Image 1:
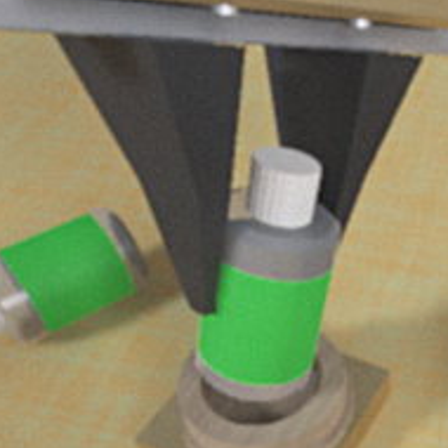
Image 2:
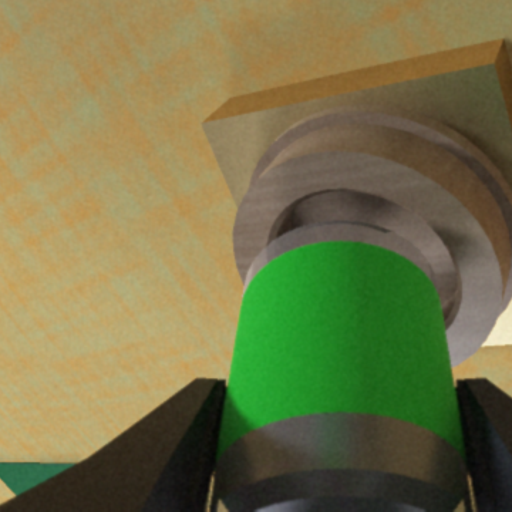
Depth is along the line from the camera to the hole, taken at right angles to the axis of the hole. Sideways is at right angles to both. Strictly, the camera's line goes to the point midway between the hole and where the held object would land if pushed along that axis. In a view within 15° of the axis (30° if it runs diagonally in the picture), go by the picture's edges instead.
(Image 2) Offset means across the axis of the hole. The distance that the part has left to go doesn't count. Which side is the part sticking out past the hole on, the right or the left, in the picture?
left
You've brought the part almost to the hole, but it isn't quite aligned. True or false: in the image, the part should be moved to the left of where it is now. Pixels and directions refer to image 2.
False
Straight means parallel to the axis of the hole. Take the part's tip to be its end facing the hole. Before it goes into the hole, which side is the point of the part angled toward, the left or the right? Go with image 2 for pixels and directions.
It's angled toward the left.
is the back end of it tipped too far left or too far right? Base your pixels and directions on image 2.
right
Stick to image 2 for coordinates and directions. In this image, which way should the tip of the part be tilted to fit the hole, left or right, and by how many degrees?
Right, 18 degrees
